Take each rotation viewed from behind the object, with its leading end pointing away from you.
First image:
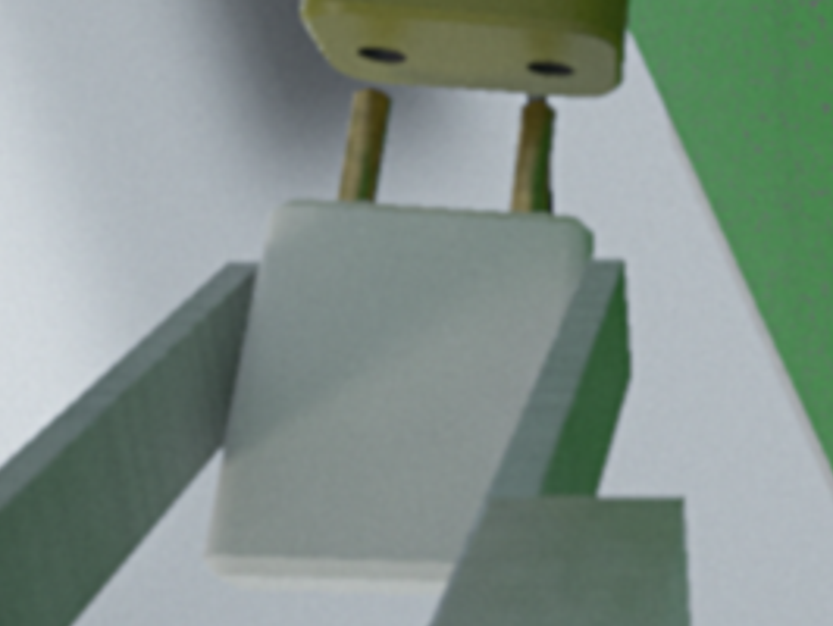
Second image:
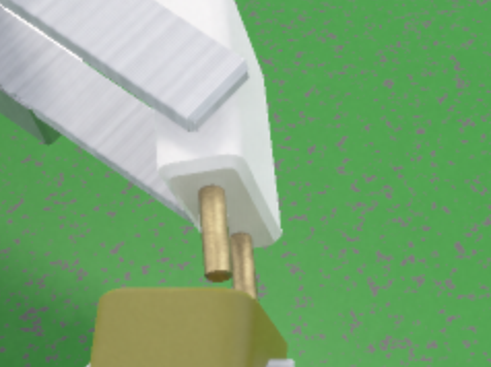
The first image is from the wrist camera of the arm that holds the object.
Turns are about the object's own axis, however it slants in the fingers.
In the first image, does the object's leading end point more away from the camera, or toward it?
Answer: away
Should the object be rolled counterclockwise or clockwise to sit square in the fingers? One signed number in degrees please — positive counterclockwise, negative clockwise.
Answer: 10
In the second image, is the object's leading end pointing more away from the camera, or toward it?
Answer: toward
